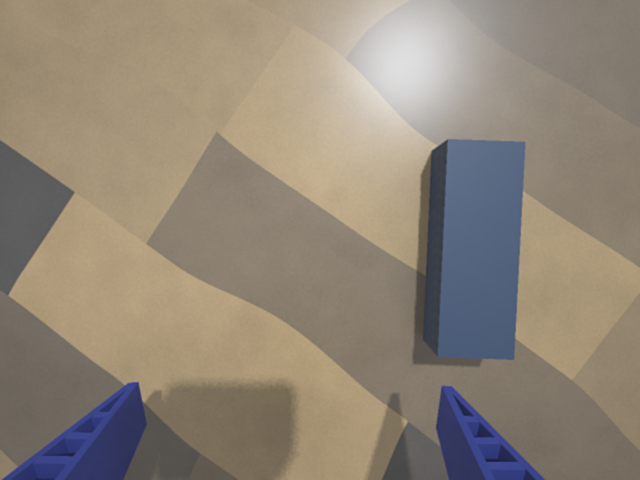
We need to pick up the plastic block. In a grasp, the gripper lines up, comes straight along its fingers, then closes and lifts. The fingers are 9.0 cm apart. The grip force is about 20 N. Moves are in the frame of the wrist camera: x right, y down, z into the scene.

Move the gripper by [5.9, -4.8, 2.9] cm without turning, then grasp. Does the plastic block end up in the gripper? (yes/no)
yes

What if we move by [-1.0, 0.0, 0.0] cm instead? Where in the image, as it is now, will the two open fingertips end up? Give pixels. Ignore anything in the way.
[111, 403] and [406, 407]

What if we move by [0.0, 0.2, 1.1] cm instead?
[157, 396] and [429, 399]
